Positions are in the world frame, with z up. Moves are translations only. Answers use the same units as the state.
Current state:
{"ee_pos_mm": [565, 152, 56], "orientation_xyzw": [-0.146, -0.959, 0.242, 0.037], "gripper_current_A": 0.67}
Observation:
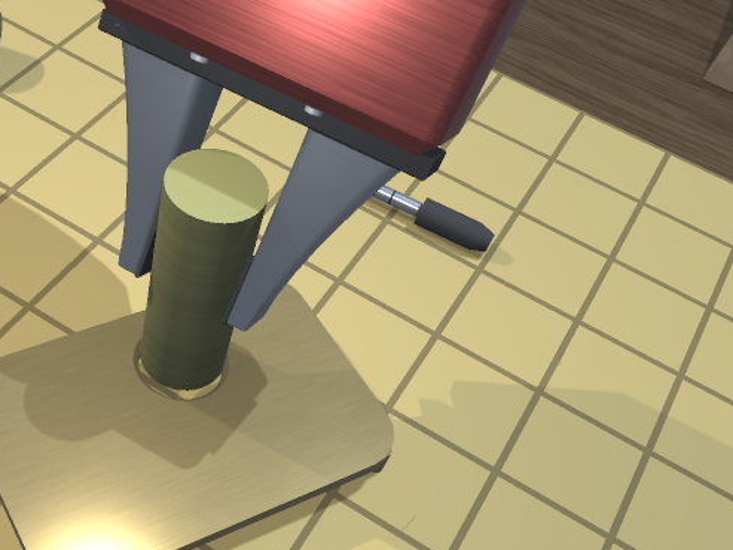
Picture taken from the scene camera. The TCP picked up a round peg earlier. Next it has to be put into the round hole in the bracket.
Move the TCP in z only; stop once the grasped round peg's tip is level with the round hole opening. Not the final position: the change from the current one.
[0, 0, -3]
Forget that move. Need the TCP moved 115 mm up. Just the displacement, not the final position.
[0, 0, 115]
